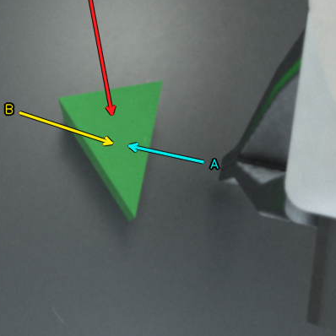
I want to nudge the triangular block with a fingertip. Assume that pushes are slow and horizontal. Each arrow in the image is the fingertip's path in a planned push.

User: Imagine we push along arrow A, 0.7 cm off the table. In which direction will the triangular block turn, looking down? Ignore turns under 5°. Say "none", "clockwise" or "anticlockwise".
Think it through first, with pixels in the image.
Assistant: The push goes from (202, 161) to (129, 146).
In the image, it goes mostly left.
The center of mass is at (116, 139). Projected to the push's height, it's at (115, 143).
The push's line passes through the center of mass.
Pushing left, through the center of mass, slides it with almost no turn.
Answer: none
